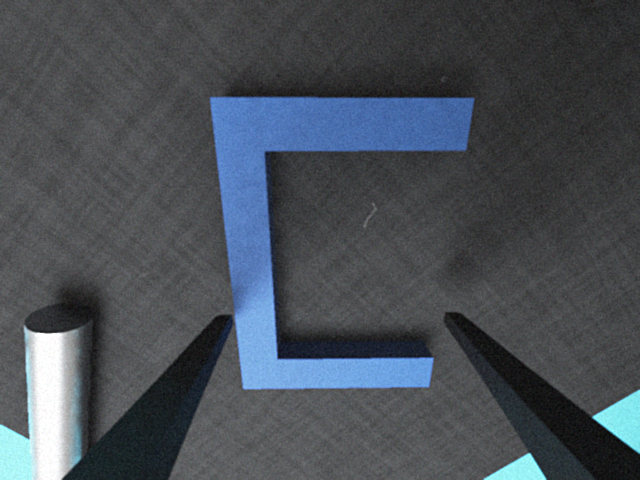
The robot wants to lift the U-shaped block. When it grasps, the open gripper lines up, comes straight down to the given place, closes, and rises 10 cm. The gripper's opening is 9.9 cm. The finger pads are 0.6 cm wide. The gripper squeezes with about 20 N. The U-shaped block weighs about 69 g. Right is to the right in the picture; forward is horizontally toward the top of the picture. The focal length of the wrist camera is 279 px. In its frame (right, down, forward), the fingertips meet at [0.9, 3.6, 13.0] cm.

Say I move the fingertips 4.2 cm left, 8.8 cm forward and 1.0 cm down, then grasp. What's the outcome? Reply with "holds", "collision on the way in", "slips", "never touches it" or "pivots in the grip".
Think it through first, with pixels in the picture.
Open fingertips: [112, 115] and [361, 114]
Their height above the table: 0.7 cm
Way in: a finger hits the U-shaped block at [364, 105].
Answer: collision on the way in

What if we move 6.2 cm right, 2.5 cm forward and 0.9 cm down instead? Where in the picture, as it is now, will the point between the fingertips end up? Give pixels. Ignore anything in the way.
[468, 260]

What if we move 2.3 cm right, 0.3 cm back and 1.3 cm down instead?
[380, 307]
